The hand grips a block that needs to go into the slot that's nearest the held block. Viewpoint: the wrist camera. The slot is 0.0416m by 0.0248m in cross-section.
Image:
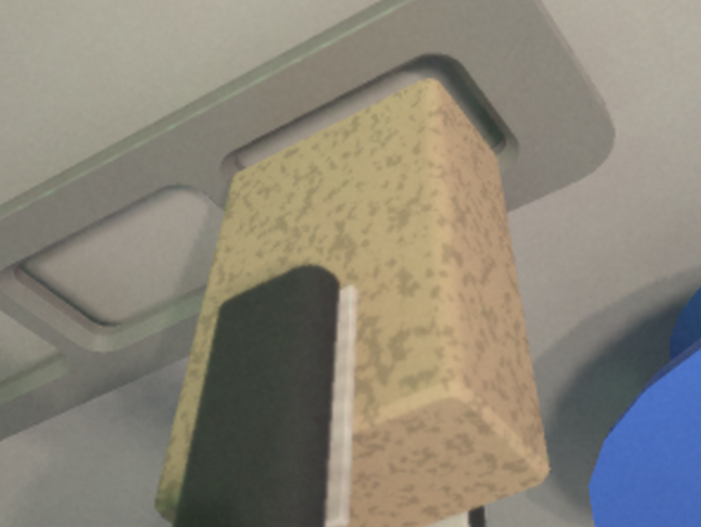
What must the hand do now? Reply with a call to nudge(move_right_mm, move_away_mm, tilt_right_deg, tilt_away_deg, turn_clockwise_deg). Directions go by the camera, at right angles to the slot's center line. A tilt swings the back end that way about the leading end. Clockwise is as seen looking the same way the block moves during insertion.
nudge(0.9, 0.8, 0, 0, 0)
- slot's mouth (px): (370, 161)
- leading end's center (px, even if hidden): (365, 167)
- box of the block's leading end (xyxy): [234, 76, 494, 246]
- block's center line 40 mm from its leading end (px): (356, 412)
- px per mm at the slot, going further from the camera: 4.4
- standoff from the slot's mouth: 2 mm
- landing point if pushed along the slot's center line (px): (365, 158)
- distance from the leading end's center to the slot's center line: 1 mm
